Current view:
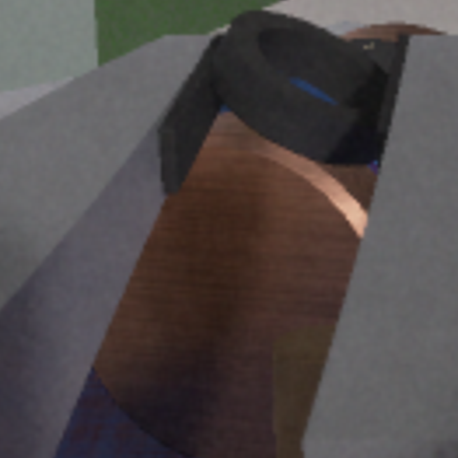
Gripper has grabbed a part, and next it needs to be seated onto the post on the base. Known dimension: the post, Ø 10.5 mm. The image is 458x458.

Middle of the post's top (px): (322, 344)
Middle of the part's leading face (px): (296, 108)
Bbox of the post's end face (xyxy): [272, 325, 371, 364]
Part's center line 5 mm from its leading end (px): (318, 69)
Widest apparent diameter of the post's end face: 99 px
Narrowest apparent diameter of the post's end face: 38 px
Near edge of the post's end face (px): (323, 363)
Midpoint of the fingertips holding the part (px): (314, 60)
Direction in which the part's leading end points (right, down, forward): [-0.49, 0.81, 0.33]
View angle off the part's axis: 65.4°
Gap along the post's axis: 25.9 mm
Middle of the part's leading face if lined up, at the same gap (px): (316, 108)
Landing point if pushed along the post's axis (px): (303, 344)
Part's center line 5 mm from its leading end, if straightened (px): (295, 60)
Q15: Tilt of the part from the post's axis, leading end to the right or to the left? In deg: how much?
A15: Left, 27.8°
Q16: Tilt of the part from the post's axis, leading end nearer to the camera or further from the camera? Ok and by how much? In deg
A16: Further, 13.7°
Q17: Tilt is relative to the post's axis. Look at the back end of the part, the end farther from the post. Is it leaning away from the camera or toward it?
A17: Toward it
